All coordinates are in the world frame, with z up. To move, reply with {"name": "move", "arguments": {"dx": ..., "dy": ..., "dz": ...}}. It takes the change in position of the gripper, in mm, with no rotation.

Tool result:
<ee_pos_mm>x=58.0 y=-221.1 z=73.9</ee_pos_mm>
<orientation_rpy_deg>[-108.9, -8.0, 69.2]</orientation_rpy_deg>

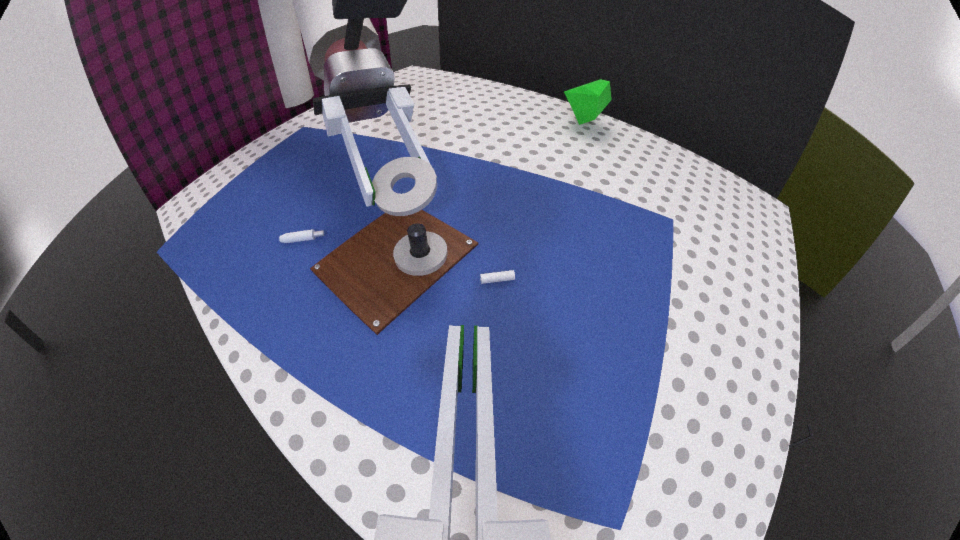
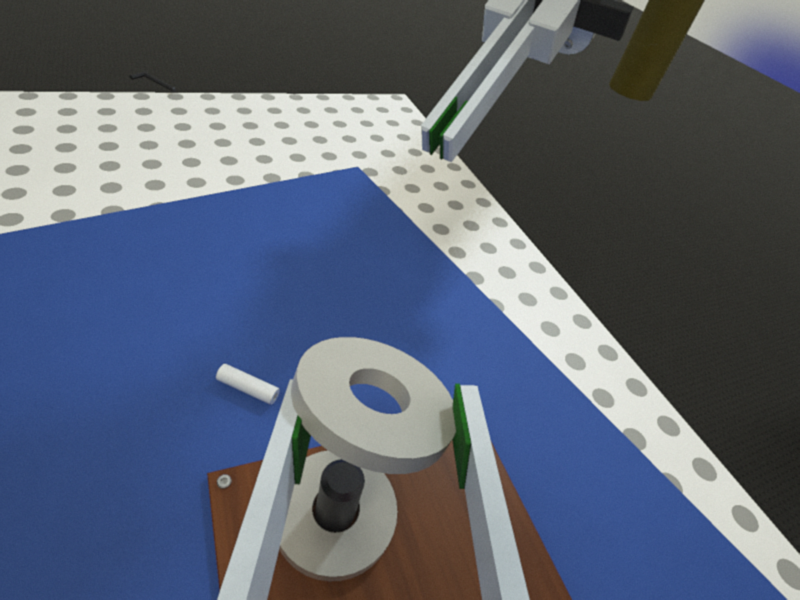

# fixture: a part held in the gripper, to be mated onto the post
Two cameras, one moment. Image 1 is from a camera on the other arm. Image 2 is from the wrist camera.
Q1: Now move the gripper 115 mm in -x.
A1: {"name": "move", "arguments": {"dx": -115.0, "dy": 0.0, "dz": 0.0}}

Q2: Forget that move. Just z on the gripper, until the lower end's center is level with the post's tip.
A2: {"name": "move", "arguments": {"dx": 0.0, "dy": 0.0, "dz": -40.9}}
